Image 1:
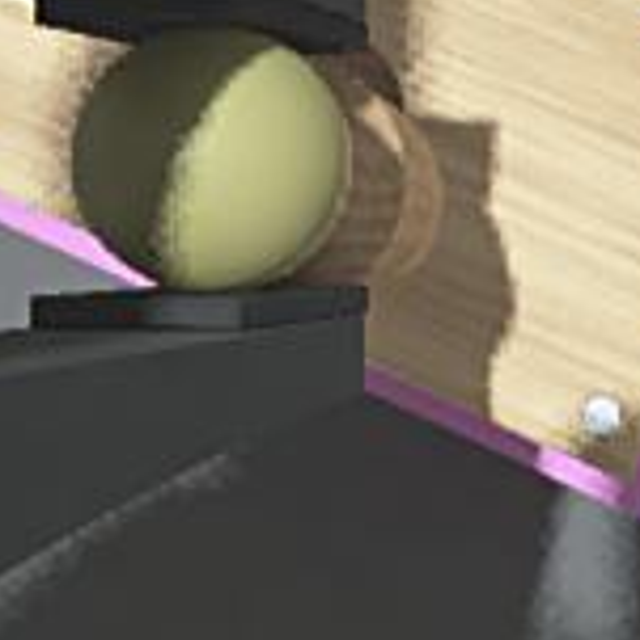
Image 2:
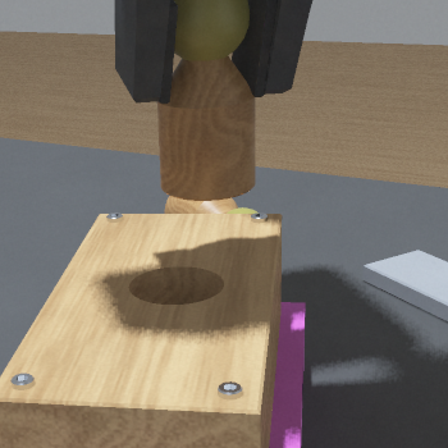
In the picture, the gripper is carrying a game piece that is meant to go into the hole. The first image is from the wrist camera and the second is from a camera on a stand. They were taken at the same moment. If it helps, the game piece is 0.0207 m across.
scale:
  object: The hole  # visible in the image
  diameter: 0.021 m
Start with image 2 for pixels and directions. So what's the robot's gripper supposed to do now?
Shift the game piece 8 mm left and 10 mm toward the camera. Then guide it straight in.
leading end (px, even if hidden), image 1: (332, 198)
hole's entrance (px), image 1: (307, 117)
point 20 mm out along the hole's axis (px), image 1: (255, 90)
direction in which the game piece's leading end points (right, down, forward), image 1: [0.02, 0.09, 1.00]
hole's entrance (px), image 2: (176, 284)
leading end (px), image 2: (207, 186)
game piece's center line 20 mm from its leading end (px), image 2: (205, 96)
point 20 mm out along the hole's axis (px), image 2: (172, 198)
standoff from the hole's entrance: 19 mm
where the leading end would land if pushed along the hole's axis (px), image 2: (209, 266)
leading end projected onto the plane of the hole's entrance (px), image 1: (373, 211)
